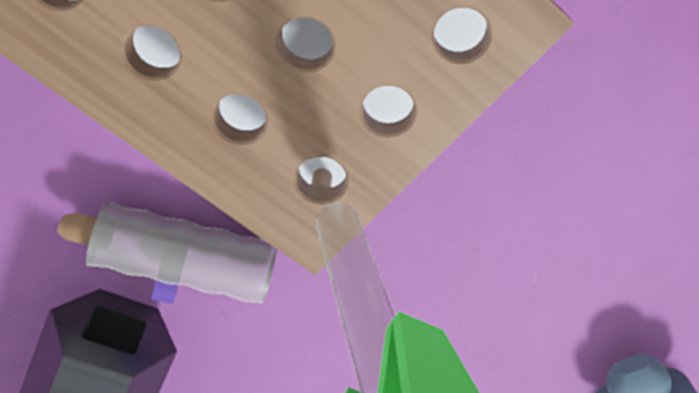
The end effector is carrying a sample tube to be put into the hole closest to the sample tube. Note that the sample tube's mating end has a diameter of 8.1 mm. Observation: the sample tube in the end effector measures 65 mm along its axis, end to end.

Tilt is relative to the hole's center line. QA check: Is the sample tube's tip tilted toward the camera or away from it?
The tip is tilted 7° away from the camera.
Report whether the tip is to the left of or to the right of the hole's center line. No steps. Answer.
right
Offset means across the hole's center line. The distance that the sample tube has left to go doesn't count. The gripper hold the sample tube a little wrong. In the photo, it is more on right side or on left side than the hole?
Right side
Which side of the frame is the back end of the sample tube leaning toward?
Right
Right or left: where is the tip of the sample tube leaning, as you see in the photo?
left
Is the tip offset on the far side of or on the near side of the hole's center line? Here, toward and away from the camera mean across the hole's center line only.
far side
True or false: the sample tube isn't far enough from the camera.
False
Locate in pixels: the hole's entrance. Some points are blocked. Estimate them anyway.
(320, 180)
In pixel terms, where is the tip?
(336, 220)
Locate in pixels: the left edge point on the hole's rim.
(295, 177)
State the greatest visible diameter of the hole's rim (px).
50 px
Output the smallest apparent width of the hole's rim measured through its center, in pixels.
44 px
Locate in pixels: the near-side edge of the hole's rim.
(324, 158)
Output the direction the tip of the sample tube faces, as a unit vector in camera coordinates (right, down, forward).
[-0.21, -0.35, 0.91]
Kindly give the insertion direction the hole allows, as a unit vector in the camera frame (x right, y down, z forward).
[0.00, -0.43, 0.90]
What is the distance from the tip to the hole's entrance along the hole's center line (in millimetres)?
10.7 mm
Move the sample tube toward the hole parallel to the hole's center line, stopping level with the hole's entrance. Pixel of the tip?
(339, 191)
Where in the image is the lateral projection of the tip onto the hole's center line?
(316, 209)
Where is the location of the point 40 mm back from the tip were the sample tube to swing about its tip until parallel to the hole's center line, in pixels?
(317, 374)
